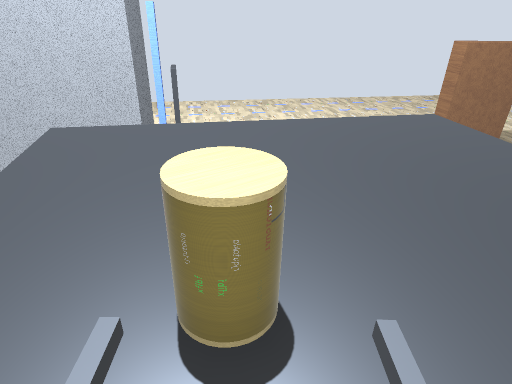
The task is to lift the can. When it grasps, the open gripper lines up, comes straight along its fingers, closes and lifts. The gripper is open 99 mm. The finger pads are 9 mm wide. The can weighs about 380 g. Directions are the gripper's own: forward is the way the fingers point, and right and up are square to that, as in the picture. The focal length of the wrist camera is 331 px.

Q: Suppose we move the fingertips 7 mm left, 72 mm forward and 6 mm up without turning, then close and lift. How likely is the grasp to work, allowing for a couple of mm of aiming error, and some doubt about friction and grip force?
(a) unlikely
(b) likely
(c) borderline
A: c
